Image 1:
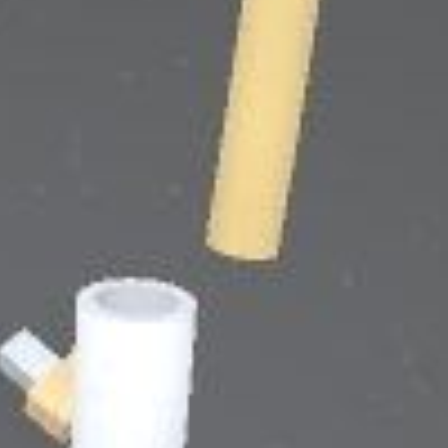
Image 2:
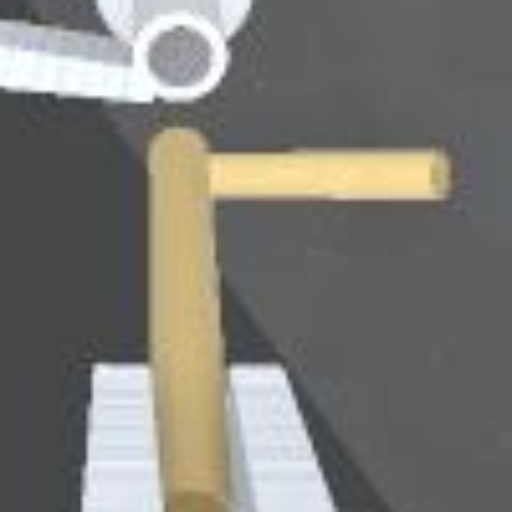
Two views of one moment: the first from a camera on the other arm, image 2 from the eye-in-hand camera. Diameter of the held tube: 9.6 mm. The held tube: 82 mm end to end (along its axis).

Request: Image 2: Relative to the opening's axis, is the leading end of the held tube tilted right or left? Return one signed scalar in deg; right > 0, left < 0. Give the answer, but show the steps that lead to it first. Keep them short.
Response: Leading end at (178, 151)
50 mm back along its center line: (186, 344)
If it were straight, that would be at (188, 319)
The difference has a component of 3.4 px left
At about 7.5 px/mm, that's 3.4 / 7.5 = 0.5 mm
Its tail end leans asin(0.5 / 50) = 1° that way, so its leading end points right
Answer: 1
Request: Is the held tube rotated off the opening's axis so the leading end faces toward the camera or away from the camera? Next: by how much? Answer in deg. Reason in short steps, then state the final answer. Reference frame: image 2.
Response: If it were straight, the held tube would be seen about 27° from end-on
It's seen about 31° from end-on
Its tail end leans 31 - 27 = 4° away from the camera, so its leading end points toward the camera
Answer: toward, 4°
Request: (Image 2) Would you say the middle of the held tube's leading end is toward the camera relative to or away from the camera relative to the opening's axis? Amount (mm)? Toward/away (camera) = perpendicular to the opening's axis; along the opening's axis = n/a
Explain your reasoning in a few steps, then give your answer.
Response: Image 2: leading end at (178, 151), opening at (179, 57)
Image 1: leading end at (241, 247), opening at (136, 300)
Let g be the gap along the axis, d the offset away from image 2's camera, and s the offset to the right in image 2
s ≈ -1.3 mm
In image 2 it looks 15.5 mm out along the axis: 0.38 g + 0.92 d + 0.01 s = 15.5
In image 1 it looks 7.8 mm out along the axis: 0.93 g + 0.13 d + 0.35 s = 7.8
Solving: g = 6.9 mm, d = 14.0 mm
Answer: away, 14.0 mm
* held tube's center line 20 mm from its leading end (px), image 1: (265, 99)
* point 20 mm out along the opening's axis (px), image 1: (145, 152)
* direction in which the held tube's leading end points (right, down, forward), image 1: [-0.11, 0.96, 0.26]
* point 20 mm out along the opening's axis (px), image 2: (183, 107)
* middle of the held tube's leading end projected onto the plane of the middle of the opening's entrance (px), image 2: (177, 133)
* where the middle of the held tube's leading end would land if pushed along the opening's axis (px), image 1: (237, 295)
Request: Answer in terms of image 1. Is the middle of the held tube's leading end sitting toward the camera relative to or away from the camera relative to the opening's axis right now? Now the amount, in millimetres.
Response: away, 4.2 mm
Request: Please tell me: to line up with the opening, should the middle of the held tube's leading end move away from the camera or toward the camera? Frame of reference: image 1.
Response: toward
